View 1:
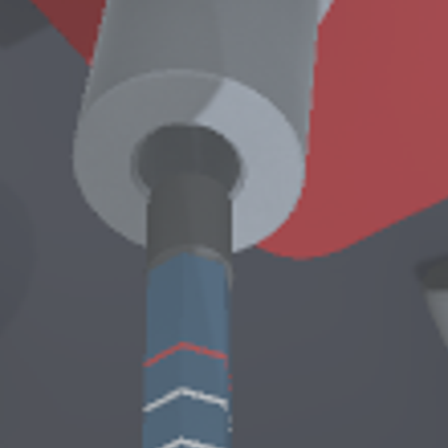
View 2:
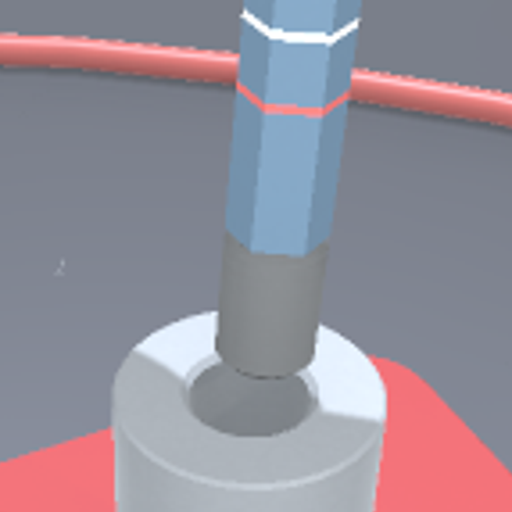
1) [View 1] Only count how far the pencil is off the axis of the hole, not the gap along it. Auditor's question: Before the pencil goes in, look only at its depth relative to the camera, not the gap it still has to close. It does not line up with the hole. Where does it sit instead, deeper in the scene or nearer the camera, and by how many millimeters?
Deeper in the scene, 1 mm

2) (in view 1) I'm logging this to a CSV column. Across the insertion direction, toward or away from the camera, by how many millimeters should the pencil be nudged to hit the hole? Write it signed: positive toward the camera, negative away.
1

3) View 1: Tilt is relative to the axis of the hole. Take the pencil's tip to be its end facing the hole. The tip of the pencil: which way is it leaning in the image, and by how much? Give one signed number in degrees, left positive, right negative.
6°

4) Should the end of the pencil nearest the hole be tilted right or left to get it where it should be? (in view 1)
right

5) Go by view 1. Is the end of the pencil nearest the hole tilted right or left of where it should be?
left

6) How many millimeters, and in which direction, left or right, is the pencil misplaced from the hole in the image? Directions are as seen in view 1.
1 mm, right
